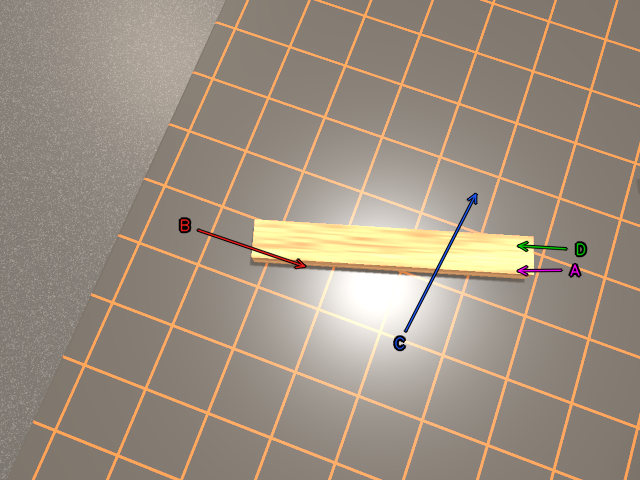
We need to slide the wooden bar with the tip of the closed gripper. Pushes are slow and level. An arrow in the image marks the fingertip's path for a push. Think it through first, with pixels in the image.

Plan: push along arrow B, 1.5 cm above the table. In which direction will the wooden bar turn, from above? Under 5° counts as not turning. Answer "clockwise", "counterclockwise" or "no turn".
Center of mass: (391, 249)
Path: (198, 230) to (304, 266)
Looking along the push, its line passes 3.3 cm right of the center of mass.
Pushing on the right turns it counterclockwise.
Answer: counterclockwise
